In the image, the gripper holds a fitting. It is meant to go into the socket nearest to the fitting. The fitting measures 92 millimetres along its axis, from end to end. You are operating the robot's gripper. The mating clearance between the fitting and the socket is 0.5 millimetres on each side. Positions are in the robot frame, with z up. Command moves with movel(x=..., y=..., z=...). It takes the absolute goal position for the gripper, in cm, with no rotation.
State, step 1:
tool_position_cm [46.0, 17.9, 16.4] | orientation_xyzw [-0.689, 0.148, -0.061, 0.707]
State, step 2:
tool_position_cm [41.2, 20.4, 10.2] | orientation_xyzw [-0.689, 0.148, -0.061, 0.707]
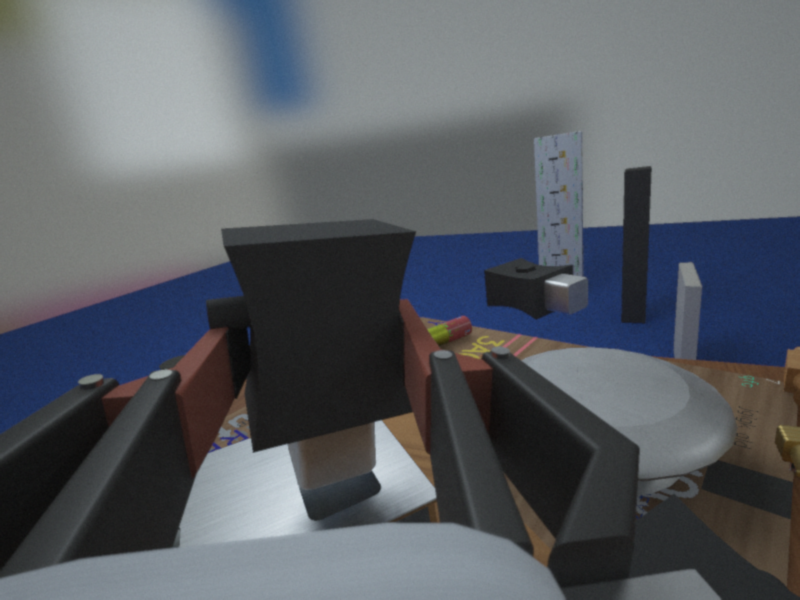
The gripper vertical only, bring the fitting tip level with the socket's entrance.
movel(x=41.2, y=20.4, z=8.4)

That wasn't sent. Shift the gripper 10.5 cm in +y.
movel(x=41.2, y=30.9, z=10.2)

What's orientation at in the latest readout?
[-0.689, 0.148, -0.061, 0.707]
